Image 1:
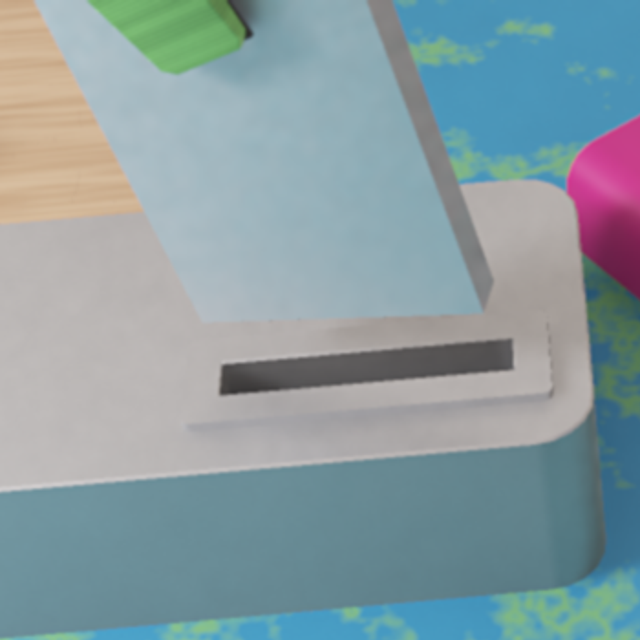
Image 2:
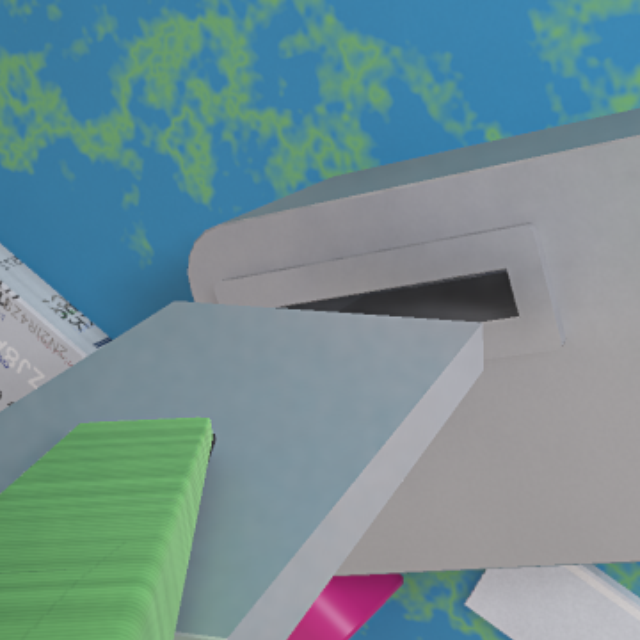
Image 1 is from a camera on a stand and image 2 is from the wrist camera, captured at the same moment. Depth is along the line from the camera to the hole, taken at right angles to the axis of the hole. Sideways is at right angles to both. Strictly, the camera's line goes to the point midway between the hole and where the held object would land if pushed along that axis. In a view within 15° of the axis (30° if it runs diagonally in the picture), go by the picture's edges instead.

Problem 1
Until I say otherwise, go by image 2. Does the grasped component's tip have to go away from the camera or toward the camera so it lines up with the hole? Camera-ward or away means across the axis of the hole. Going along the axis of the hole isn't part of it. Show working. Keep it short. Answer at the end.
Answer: Image 2: tip at (326,334), hole at (377,314)
Image 1: tip at (346,303), hole at (367,365)
Let g be the gap along the axis, d the offset away from image 2's camera, and s the offset downward in image 2
s ≈ -1.5 mm
In image 2 it looks 7.4 mm out along the axis: 0.57 g + 0.82 d + 0.01 s = 7.4
In image 1 it looks -1.1 mm across the axis (right is positive): 0.98 d - 0.17 s = -1.1
Solving: g = 15.0 mm, d = -1.4 mm
=> away
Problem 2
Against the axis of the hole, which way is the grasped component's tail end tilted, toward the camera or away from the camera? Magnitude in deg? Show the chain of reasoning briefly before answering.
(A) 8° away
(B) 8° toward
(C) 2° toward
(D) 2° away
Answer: If it were straight, the grasped component would be seen about 37° from end-on
It's seen about 29° from end-on
Its tail end leans 37 - 29 = 8° toward the camera, so its tip points away from the camera
=> B
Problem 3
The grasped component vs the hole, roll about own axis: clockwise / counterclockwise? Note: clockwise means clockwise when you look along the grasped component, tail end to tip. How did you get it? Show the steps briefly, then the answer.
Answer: Across its tip, its midline runs from (324,311) to (327,357)
Matched to the hole, that would run from (318,311) to (333,356)
So it's rolled about 15° clockwise
=> clockwise
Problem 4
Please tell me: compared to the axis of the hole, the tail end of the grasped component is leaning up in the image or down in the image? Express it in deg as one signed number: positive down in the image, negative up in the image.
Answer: 5
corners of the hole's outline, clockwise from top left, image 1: (221,362), (512,337), (514,369), (218,395)
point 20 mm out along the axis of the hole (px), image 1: (346,269)
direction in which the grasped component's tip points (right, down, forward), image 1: [0.22, 0.66, 0.72]
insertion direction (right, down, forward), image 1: [0.05, 0.66, 0.75]
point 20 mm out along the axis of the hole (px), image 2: (306,359)
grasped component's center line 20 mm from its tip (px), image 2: (268,385)
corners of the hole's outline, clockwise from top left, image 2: (250,312), (505,269), (518,316), (264,354)
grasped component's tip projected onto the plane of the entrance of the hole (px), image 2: (378,302)
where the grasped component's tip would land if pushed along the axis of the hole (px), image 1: (361,374)
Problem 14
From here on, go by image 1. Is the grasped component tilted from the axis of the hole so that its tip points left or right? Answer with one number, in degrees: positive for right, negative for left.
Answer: 9
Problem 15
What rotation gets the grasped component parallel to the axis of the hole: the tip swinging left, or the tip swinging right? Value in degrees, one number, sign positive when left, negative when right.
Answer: 9
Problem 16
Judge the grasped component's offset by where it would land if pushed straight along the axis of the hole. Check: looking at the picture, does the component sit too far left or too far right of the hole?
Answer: Too far left
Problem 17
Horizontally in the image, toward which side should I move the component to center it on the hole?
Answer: The right.
